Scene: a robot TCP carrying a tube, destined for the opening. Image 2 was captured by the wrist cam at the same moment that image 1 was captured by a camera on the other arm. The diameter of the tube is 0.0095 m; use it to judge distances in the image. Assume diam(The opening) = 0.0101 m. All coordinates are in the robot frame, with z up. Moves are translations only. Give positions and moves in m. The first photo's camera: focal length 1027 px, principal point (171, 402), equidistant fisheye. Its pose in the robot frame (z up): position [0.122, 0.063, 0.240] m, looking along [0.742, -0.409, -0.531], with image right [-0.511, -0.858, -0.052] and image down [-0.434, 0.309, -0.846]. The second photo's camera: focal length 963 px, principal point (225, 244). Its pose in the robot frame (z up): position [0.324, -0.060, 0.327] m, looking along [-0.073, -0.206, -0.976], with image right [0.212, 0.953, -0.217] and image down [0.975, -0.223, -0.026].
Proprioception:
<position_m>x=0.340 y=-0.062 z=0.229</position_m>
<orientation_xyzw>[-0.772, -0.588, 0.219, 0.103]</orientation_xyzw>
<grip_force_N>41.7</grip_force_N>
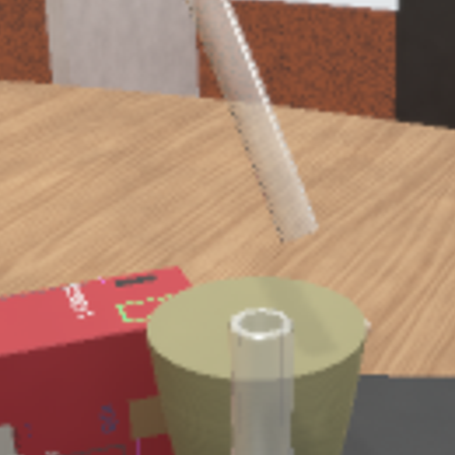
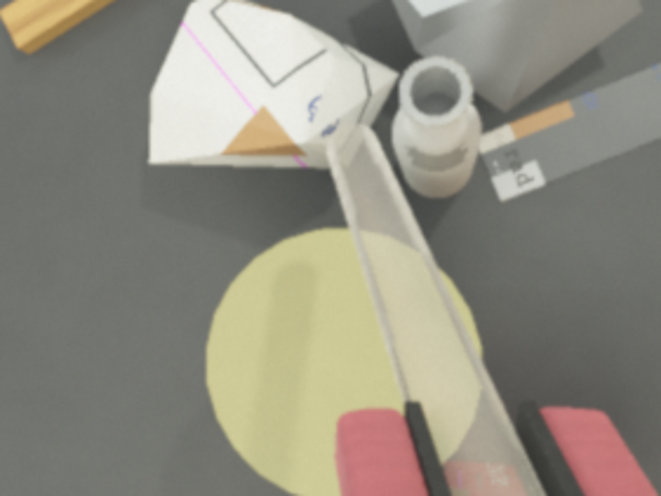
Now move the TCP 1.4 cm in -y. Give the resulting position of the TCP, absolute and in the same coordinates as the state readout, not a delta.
x=0.340 y=-0.076 z=0.229
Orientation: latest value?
[-0.772, -0.588, 0.219, 0.103]
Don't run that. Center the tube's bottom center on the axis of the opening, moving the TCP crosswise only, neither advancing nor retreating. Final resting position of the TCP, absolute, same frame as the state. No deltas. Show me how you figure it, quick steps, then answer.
Now at x=0.340 y=-0.062 z=0.229
Move by x=-0.009 y=0.018 z=0.000
x: 0.340 - 0.009 = 0.331
y: -0.062 + 0.018 = -0.044
z: 0.229 + 0.000 = 0.229
=> x=0.331 y=-0.044 z=0.229
